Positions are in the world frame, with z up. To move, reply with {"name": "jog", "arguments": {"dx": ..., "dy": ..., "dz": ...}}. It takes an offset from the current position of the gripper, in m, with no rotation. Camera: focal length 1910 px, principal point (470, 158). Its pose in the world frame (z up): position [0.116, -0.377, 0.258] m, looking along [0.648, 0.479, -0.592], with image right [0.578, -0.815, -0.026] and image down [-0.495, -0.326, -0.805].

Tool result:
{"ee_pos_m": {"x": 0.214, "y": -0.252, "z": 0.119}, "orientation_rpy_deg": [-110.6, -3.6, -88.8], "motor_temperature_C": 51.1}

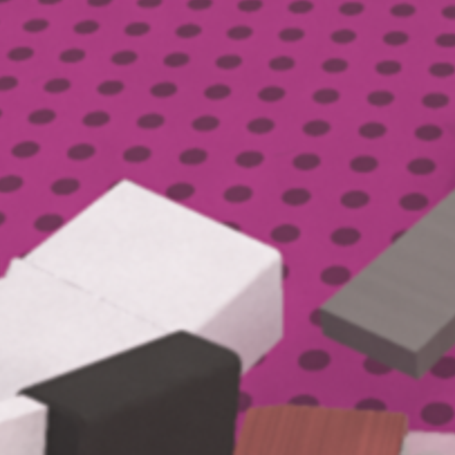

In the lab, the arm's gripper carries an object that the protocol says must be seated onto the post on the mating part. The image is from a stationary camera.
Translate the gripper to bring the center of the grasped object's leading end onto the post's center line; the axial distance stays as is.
{"name": "jog", "arguments": {"dx": 0.000, "dy": -0.022, "dz": -0.004}}
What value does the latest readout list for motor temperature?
51.1 C
